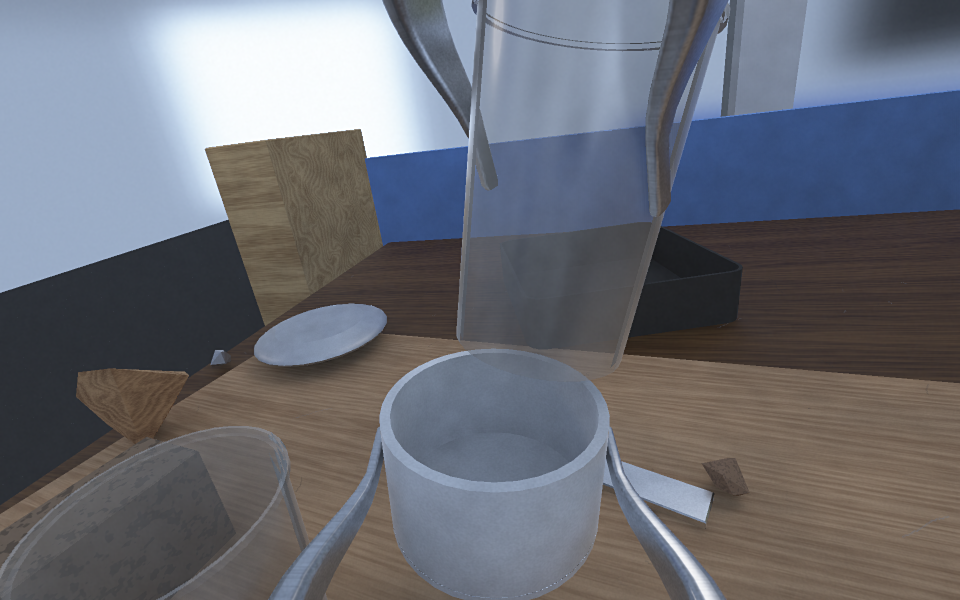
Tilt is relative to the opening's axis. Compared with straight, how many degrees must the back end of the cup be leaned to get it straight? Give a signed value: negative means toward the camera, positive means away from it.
-4°
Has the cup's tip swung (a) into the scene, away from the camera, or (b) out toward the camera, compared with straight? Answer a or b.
b
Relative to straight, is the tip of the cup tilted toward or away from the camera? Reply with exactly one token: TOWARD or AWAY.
TOWARD
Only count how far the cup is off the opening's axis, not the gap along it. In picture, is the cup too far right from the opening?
Yes
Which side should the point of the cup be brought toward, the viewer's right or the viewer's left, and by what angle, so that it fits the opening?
The viewer's right, 7°
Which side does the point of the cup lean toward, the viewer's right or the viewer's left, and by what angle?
The viewer's left, 7°
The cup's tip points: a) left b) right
a
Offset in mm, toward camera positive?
-16 mm
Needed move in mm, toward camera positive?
16 mm
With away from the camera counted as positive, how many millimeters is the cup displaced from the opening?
16 mm
